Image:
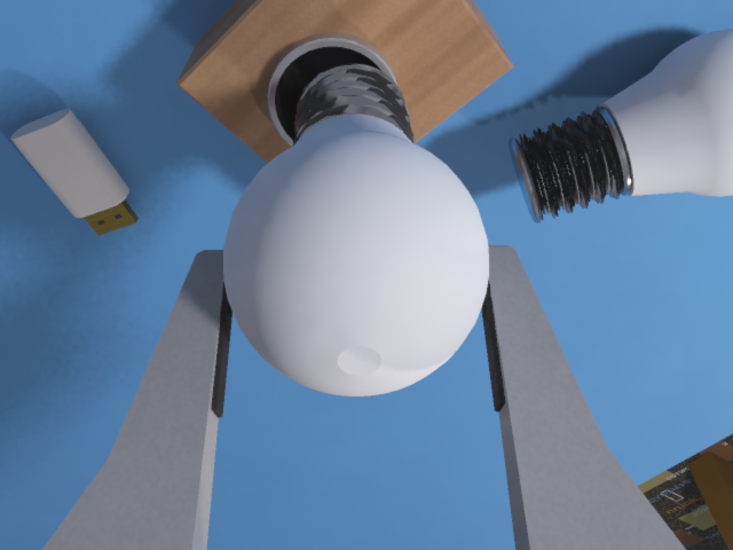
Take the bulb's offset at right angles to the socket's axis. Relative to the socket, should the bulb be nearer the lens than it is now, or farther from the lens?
Nearer
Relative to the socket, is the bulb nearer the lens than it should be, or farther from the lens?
Farther
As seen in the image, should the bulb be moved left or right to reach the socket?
Left
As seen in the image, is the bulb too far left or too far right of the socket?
Too far right
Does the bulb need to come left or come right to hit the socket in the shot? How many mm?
Left, 4.3 mm
